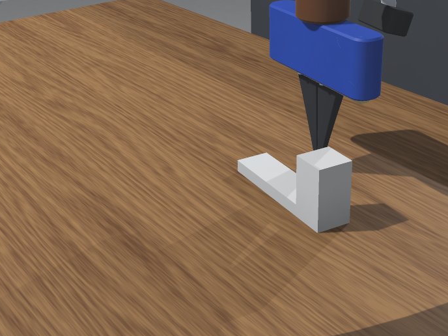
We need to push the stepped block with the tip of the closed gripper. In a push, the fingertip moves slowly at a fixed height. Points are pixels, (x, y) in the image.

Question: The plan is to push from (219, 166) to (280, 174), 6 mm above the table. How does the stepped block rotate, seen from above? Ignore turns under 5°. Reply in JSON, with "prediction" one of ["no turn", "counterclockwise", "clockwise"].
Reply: {"prediction": "clockwise"}
